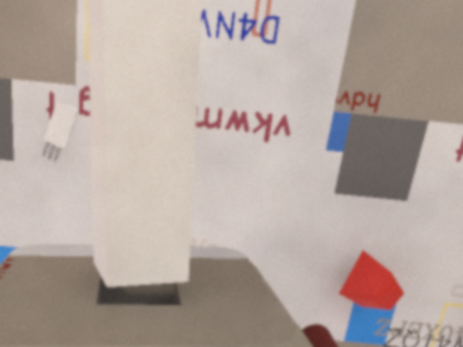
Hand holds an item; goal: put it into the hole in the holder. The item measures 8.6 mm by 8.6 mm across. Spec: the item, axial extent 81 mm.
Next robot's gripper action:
Turn the item 13° clockwise, as seen from its rear end. Then slide it straight in.

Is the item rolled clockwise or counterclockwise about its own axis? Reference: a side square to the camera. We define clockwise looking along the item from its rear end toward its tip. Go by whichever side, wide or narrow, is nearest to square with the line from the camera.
counterclockwise
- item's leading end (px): (138, 271)
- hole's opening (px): (138, 290)
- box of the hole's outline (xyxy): [96, 277, 181, 305]
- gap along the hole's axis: 2.2 mm
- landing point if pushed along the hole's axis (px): (138, 290)
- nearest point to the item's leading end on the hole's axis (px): (138, 271)
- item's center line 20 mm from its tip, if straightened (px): (141, 70)
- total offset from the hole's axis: 0.0 mm
